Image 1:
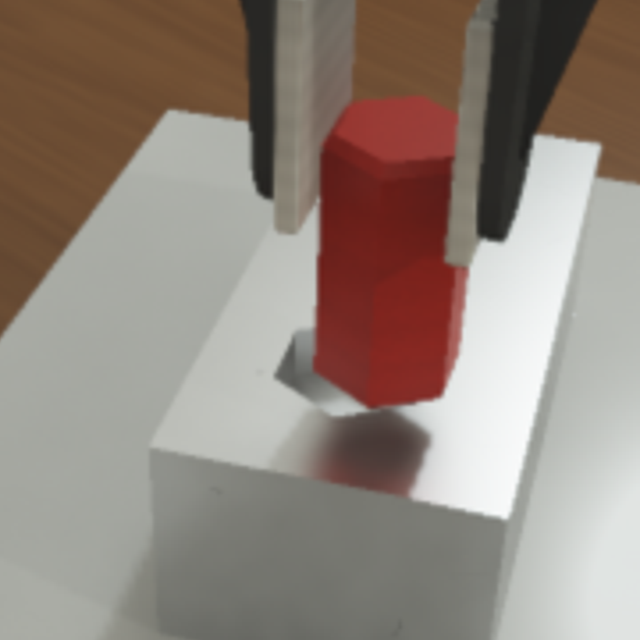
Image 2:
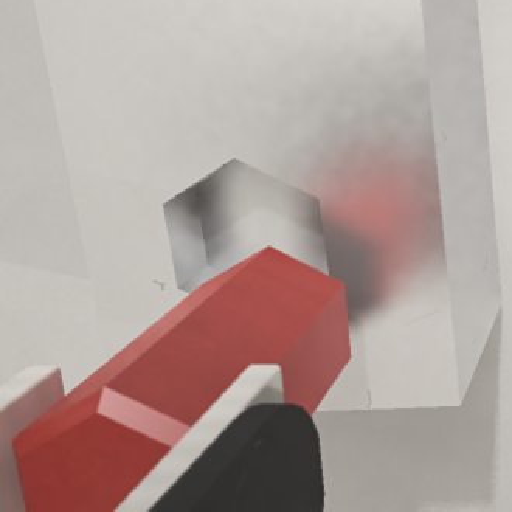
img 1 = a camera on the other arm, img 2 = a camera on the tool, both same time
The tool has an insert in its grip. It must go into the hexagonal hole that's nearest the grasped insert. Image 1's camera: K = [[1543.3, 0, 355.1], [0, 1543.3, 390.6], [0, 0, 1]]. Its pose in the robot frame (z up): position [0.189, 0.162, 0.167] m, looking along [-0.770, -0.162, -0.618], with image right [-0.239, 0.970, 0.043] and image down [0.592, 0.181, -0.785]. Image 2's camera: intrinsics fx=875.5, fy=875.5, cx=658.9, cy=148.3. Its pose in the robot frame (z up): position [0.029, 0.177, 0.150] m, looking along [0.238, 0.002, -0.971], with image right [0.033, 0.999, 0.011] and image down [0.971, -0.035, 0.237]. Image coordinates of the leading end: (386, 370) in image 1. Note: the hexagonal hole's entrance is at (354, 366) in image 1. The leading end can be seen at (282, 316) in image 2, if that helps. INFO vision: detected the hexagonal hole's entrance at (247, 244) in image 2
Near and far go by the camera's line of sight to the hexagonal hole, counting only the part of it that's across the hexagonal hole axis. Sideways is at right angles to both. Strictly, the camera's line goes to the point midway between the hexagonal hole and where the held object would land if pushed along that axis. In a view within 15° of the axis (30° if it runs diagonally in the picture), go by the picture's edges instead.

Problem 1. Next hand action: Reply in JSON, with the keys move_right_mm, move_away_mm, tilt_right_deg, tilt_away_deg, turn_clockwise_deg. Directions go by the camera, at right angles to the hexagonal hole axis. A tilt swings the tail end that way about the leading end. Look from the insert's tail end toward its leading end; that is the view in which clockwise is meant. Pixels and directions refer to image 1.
{"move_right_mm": -3.5, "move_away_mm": 6.8, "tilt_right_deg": 0, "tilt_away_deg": 1, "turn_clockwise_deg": -2}
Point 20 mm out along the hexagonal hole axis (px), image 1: (362, 209)
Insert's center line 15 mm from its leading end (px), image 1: (395, 250)
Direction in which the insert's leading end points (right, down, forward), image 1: [-0.04, 0.78, 0.63]
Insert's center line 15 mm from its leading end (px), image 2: (209, 395)
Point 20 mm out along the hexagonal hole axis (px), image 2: (136, 329)
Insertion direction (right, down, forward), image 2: [-0.01, -0.24, 0.97]
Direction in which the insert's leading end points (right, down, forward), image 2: [-0.02, -0.25, 0.97]
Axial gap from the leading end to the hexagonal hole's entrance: 5 mm
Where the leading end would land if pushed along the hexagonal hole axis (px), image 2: (301, 296)
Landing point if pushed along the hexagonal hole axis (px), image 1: (384, 406)

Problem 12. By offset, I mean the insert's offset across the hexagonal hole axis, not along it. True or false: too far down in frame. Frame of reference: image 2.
True

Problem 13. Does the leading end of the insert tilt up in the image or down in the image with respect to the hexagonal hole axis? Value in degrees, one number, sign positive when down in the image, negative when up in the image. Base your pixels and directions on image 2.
-1
